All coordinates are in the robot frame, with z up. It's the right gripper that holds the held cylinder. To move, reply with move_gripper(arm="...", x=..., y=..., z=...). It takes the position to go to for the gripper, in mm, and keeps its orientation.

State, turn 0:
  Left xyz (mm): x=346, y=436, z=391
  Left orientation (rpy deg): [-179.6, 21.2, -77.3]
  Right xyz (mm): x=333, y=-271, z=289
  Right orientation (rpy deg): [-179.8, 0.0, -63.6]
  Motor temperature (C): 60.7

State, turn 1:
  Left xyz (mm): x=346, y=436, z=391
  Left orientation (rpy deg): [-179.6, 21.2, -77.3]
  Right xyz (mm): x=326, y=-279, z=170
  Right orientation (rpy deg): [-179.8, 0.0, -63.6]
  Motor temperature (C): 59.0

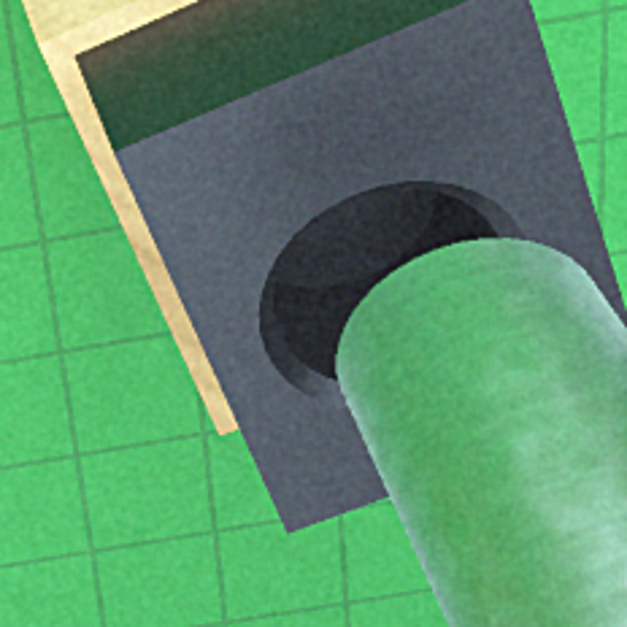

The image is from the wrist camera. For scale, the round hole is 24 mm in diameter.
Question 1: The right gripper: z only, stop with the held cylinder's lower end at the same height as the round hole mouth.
move_gripper(arm="right", x=326, y=-279, z=150)
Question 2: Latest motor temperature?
59.0 C
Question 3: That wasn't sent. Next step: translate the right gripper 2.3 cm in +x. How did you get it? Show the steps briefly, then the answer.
Now at x=326, y=-279, z=170
Move by x=23, y=0, z=0
x: 326 + 23 = 349
y: -279 + 0 = -279
z: 170 + 0 = 170
=> move_gripper(arm="right", x=349, y=-279, z=170)
